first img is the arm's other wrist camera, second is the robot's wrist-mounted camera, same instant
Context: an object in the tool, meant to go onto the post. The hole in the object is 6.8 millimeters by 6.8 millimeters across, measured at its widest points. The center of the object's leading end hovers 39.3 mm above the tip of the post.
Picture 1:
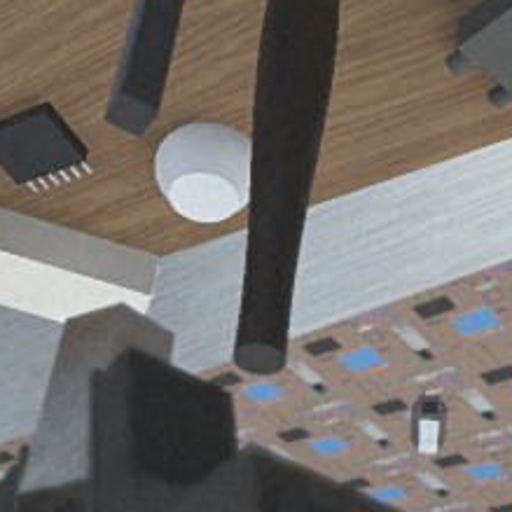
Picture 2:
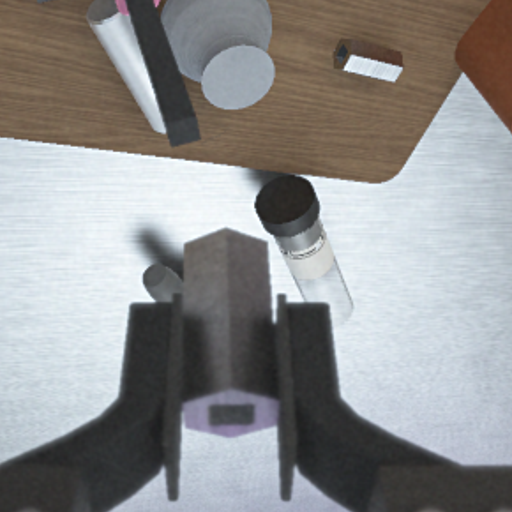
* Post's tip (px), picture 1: x=130, y=115
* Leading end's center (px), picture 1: x=118, y=348
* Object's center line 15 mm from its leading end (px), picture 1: x=100, y=435
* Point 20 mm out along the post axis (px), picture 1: x=105, y=217
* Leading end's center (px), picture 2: x=225, y=255
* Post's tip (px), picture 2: x=183, y=132
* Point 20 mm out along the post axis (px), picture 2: x=206, y=198
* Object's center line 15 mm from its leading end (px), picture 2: x=228, y=334
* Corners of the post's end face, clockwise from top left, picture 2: x=165, y=123, x=196, y=115, x=201, y=139, x=171, y=147
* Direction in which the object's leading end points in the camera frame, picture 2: [-0.03, -0.79, 0.61]
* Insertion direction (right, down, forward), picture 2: [-0.25, -0.71, 0.66]
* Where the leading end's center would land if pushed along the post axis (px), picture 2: x=176, y=110
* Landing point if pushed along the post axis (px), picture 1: x=166, y=129

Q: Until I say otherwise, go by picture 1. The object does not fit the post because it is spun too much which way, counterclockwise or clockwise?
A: clockwise

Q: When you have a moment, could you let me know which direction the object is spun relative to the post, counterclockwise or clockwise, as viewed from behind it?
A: Clockwise

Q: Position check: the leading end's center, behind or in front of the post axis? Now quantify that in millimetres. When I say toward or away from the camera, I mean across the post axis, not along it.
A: 1.1 mm behind

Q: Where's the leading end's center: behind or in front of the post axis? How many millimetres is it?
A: 1.1 mm behind

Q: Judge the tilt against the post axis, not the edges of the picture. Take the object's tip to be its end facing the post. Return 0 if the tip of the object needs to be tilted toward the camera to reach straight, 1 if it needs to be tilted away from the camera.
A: 0

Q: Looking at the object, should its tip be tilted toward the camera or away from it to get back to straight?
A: toward

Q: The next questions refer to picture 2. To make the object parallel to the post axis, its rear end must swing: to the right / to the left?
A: Right

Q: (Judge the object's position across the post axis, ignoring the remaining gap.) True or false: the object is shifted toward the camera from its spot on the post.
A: True

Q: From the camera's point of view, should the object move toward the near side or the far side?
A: Toward the far side.
